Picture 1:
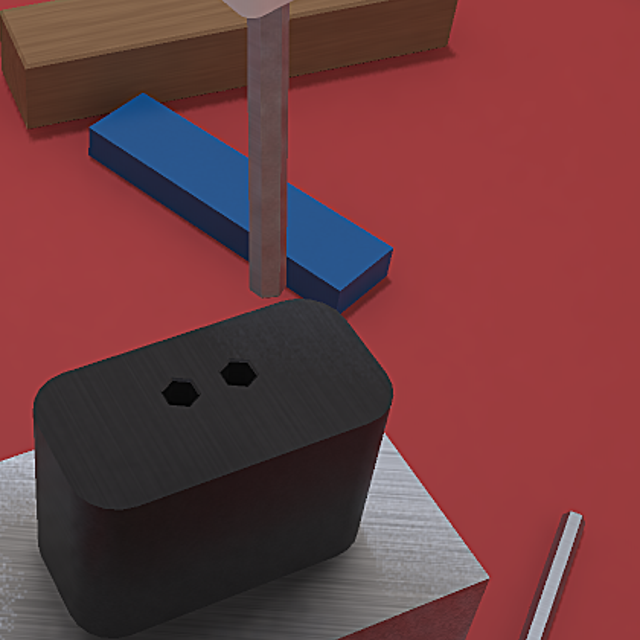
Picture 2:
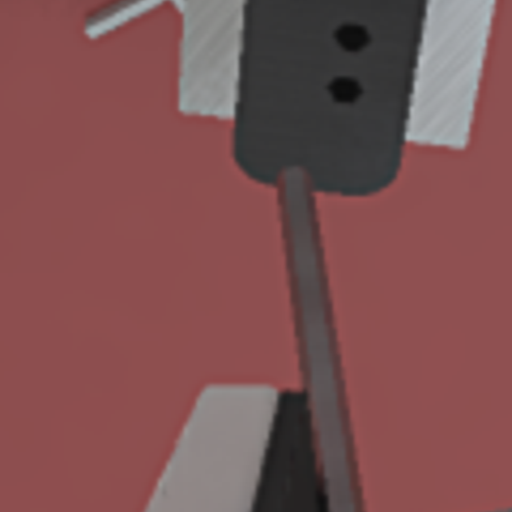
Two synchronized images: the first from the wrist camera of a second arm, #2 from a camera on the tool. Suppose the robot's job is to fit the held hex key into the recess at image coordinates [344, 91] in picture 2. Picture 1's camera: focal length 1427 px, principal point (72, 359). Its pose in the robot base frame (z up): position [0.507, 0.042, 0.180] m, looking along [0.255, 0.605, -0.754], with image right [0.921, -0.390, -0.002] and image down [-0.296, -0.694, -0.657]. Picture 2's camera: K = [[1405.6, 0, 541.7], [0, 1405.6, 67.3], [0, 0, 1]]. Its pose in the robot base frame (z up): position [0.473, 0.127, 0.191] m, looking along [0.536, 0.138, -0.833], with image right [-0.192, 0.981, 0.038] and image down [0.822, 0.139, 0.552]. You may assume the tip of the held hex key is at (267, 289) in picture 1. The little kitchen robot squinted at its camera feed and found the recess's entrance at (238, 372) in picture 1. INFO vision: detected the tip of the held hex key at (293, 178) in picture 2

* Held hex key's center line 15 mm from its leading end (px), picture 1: (268, 155)
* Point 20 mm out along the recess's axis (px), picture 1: (256, 238)
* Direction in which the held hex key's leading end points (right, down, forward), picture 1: [0.08, 0.78, 0.62]
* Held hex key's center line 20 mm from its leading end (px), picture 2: (313, 320)
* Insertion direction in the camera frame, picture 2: [-0.04, -0.55, 0.83]
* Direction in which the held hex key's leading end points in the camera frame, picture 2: [-0.23, -0.56, 0.79]
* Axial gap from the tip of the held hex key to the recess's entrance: 16.7 mm
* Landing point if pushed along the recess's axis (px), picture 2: (310, 83)
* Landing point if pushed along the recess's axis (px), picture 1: (252, 398)
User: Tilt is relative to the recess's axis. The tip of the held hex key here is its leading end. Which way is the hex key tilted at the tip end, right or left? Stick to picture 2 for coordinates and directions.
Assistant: Left
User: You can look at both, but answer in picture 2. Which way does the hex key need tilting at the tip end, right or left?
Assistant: Right
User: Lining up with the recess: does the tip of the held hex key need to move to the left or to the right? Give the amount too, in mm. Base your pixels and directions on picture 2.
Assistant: 3.8 mm right
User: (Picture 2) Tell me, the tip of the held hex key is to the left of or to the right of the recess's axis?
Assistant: Left
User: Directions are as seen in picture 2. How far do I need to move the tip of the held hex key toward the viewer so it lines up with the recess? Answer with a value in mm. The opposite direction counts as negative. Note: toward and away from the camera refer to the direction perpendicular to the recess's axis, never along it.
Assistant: -0.3
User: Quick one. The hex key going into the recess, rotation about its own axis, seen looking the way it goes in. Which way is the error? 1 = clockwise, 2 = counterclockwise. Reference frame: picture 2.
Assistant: 2
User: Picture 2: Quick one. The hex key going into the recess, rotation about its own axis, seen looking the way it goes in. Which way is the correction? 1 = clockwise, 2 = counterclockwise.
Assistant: 1
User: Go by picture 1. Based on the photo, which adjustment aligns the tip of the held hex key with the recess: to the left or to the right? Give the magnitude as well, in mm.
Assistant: 1.8 mm left
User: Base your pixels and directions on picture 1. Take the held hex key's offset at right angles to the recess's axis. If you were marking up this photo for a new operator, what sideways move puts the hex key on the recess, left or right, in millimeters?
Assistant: Left, 1.8 mm
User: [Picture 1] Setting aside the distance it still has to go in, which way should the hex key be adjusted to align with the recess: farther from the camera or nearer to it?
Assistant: Farther
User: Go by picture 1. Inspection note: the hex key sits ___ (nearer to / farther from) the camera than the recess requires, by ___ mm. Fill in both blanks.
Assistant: Nearer to, 3.4 mm
